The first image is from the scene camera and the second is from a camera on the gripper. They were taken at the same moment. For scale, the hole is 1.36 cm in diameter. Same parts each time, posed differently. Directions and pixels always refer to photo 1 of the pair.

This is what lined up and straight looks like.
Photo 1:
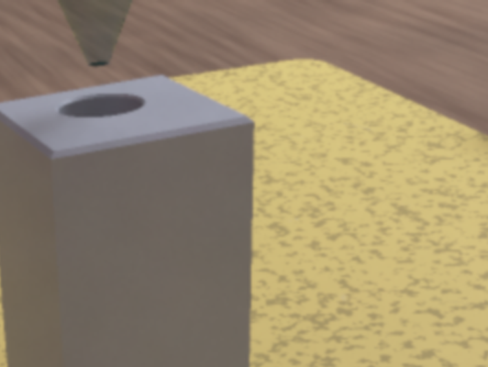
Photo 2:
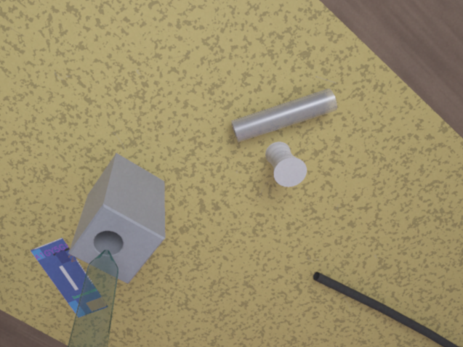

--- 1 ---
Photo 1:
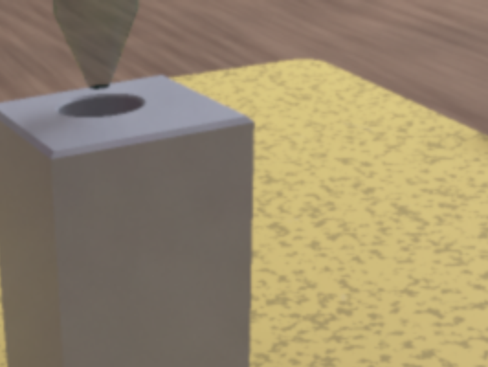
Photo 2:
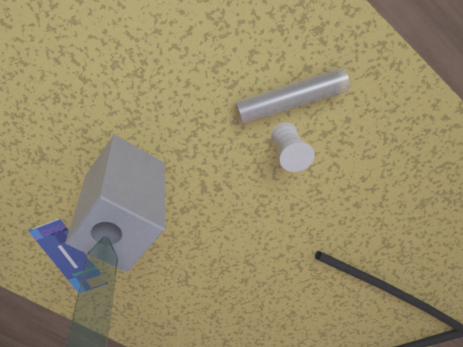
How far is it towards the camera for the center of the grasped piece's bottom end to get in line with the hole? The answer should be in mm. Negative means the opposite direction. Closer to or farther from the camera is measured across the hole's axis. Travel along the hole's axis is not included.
-0.1

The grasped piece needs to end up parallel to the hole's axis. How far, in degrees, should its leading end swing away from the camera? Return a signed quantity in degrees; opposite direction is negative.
0

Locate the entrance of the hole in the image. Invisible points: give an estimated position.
(100, 105)
